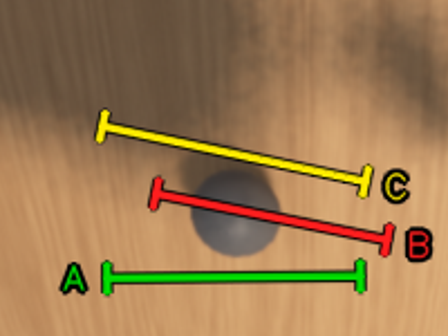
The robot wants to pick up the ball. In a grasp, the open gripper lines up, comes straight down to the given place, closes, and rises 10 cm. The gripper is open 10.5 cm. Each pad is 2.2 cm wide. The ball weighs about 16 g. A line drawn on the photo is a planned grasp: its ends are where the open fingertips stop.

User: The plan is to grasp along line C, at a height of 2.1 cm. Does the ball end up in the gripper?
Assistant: No
